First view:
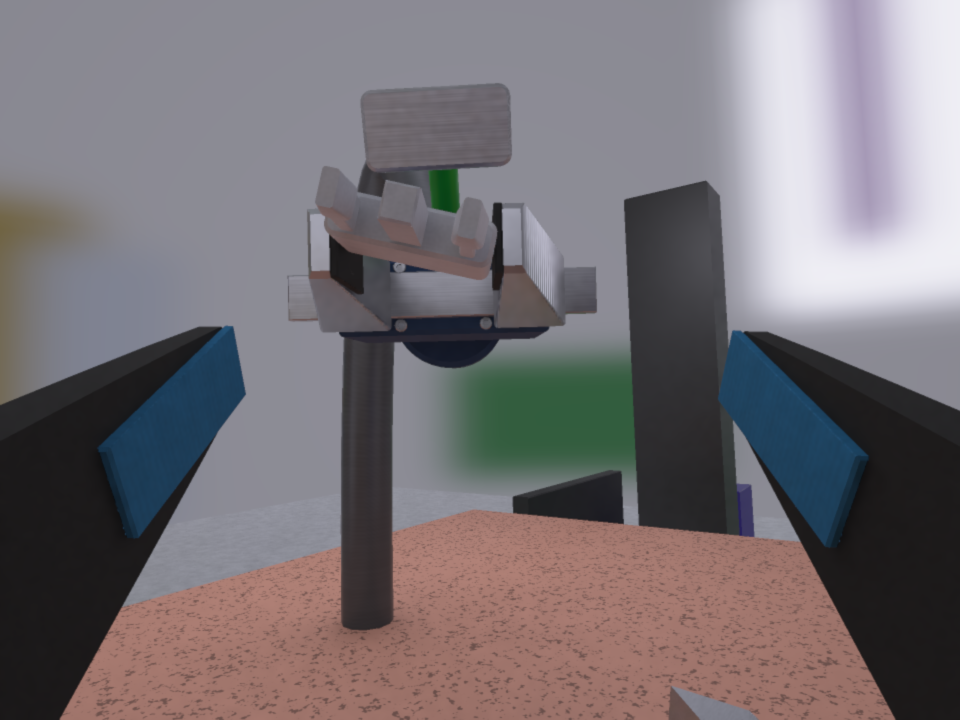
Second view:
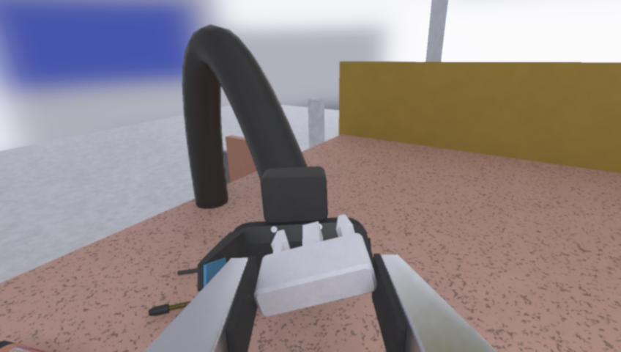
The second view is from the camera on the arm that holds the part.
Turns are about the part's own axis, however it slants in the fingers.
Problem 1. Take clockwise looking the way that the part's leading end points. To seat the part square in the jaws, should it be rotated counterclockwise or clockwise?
clockwise

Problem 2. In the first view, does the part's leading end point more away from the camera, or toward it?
toward
